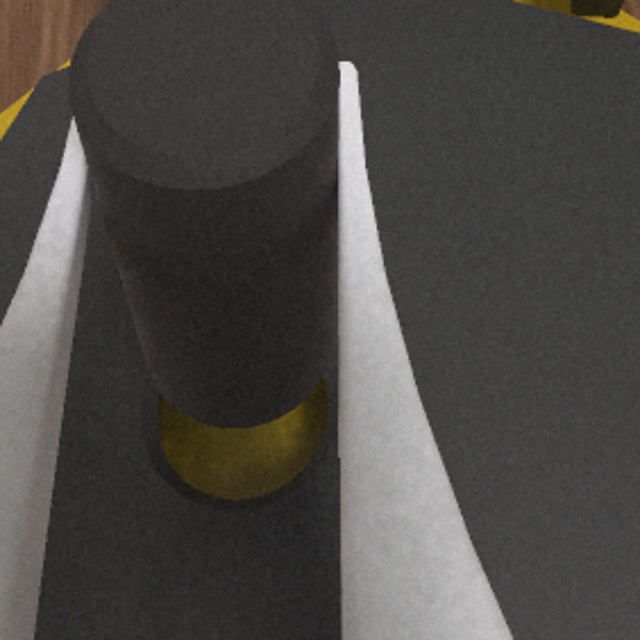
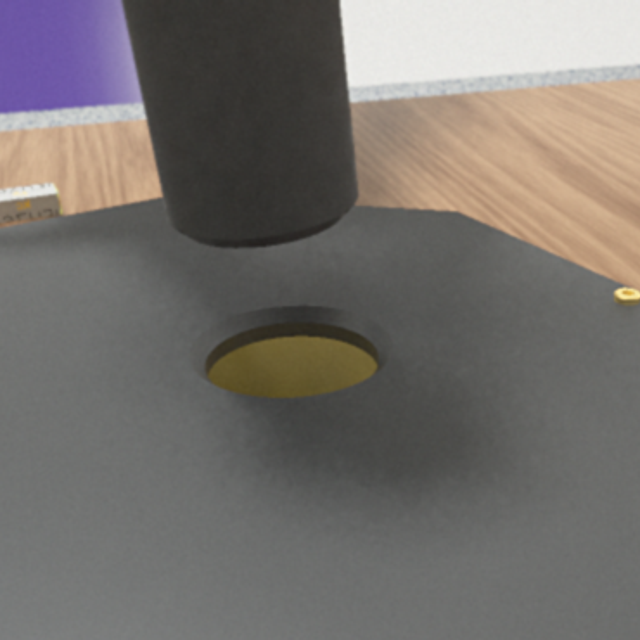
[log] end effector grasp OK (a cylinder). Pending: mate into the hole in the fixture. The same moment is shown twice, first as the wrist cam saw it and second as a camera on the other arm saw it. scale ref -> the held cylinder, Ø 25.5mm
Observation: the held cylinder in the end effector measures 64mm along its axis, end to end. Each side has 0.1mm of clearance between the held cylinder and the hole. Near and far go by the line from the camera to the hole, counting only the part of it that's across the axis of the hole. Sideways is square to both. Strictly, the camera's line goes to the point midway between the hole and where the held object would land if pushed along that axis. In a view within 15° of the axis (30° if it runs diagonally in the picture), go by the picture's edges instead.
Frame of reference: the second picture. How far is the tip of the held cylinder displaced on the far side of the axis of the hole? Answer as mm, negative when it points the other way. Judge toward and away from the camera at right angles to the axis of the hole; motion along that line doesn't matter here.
-2
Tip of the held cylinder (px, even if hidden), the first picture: [239, 336]

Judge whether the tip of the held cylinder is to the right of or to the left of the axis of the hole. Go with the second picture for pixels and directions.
Left
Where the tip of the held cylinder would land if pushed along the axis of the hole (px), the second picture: [275, 353]

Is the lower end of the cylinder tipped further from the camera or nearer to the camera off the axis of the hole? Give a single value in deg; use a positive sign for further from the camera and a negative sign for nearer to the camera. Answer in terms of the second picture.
1
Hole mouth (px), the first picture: [240, 401]
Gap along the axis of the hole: 20 mm
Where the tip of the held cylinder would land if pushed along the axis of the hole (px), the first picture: [257, 391]
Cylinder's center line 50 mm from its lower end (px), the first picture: [213, 135]
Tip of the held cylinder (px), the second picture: [265, 217]
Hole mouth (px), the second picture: [291, 347]
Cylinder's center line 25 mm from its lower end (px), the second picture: [234, 17]
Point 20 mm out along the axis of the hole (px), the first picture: [221, 348]
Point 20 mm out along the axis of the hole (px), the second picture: [283, 215]

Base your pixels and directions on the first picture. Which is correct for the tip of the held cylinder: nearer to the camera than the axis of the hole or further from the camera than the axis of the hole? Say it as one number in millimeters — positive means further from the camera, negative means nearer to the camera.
0
